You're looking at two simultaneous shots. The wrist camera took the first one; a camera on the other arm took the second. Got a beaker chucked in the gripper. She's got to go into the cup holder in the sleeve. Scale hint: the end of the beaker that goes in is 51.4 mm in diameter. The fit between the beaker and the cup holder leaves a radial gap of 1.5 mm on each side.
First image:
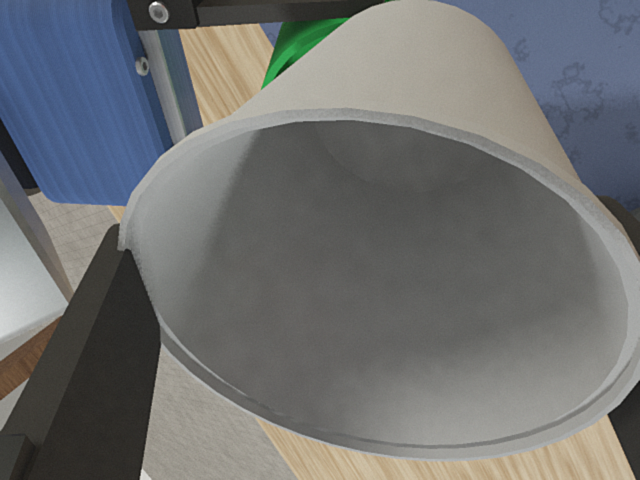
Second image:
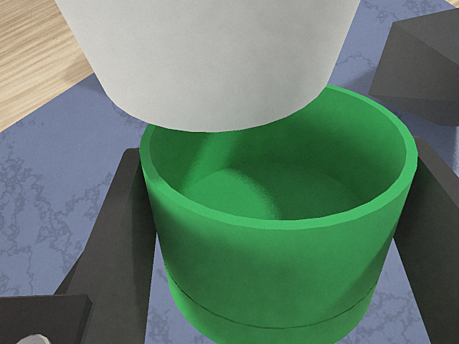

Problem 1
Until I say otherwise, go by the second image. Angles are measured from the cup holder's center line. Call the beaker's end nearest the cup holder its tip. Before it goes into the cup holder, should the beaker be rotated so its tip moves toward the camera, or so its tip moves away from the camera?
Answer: It should be rotated so its tip moves toward the camera.

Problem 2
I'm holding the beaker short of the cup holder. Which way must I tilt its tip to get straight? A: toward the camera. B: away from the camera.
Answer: A

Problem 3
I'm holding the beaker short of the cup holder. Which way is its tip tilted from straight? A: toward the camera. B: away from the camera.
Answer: B

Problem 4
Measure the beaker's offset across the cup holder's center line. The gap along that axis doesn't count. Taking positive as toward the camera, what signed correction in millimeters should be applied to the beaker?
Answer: +11.9 mm

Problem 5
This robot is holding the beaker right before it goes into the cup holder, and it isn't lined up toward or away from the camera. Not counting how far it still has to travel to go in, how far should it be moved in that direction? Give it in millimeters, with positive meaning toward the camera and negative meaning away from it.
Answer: +11.9 mm

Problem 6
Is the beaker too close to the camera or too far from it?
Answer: Too far

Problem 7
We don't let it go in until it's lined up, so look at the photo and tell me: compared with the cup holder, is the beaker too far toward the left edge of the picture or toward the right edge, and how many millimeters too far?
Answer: Toward the left edge, 12.6 mm

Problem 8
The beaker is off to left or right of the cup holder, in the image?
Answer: Left
